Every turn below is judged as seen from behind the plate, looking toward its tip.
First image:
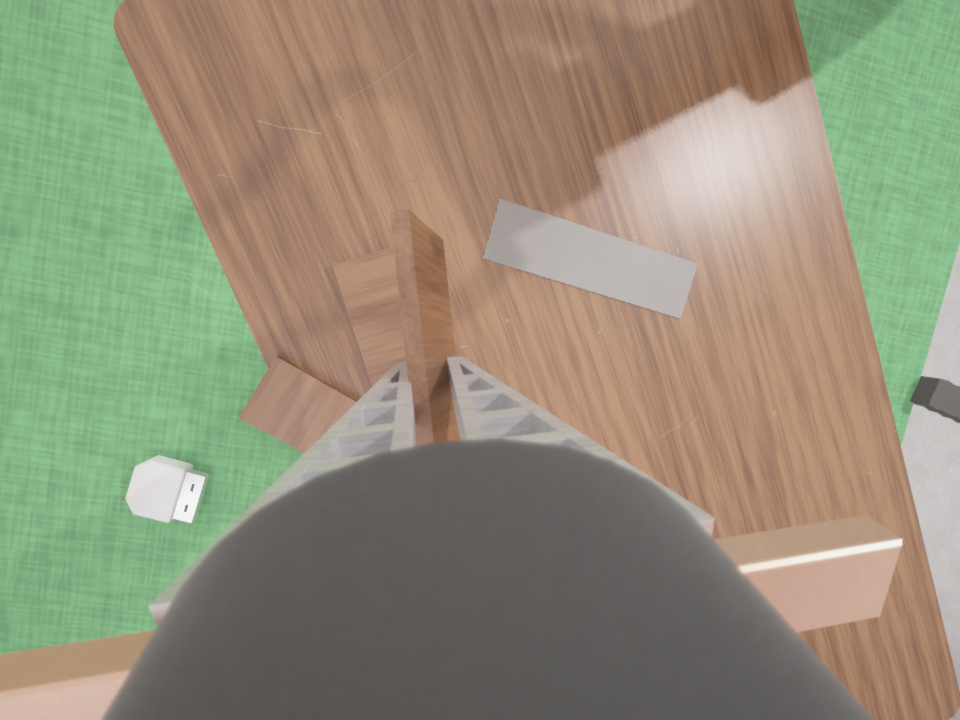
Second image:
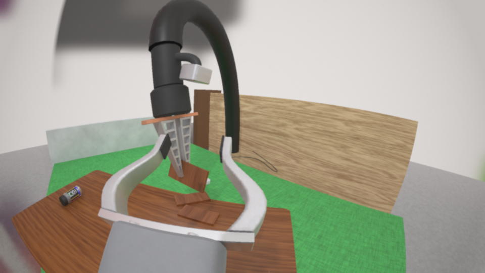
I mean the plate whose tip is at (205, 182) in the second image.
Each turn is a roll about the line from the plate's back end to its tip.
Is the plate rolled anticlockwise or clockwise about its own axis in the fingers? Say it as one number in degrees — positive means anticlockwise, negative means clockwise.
17
